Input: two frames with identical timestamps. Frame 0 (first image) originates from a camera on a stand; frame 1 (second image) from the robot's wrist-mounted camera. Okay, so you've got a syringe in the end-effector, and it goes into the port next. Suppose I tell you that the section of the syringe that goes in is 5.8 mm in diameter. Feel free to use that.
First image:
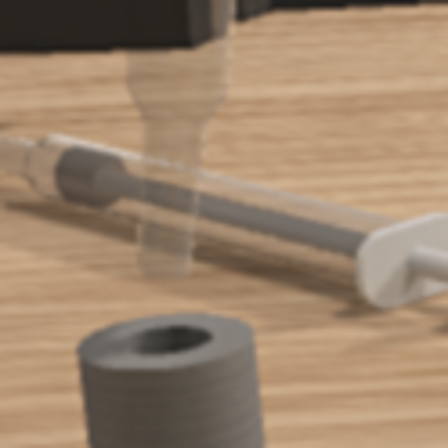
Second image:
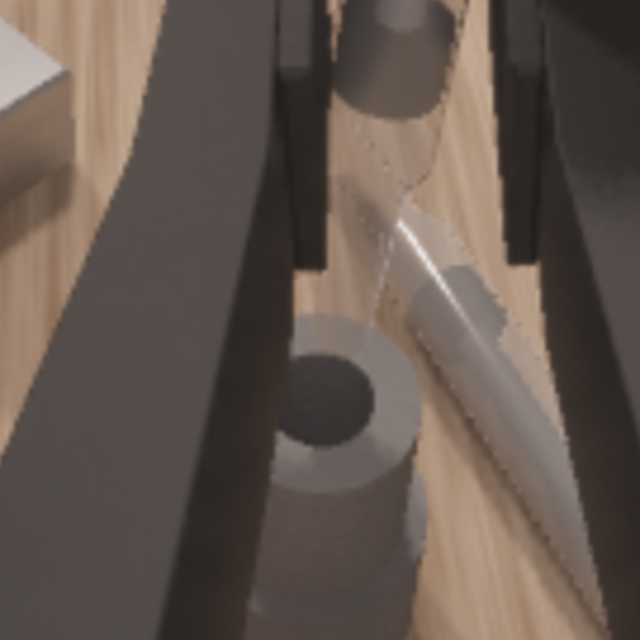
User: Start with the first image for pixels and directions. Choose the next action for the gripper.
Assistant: Tilt the syringe's rear end 9° left and 8° farther from the camera, pivoting on its tip. Move the syringe 1 mm farther from the camera. Then slide it straight in.
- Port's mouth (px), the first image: (165, 340)
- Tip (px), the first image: (164, 270)
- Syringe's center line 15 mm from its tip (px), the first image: (174, 121)
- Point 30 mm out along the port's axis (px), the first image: (131, 31)
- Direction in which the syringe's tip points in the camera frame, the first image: [-0.16, 0.90, 0.41]
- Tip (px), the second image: (338, 336)
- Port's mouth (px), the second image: (321, 398)
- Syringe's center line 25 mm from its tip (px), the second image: (388, 75)
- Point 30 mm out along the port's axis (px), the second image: (345, 149)
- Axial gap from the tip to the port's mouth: 7 mm
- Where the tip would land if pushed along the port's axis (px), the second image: (332, 390)
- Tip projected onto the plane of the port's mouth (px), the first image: (172, 343)
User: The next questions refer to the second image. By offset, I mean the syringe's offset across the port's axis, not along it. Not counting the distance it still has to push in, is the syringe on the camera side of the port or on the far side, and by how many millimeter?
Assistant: On the far side, 1 mm.
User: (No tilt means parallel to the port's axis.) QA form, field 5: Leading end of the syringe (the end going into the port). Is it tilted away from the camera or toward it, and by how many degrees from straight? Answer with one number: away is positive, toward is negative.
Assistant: -11°
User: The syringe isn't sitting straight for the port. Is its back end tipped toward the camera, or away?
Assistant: Away
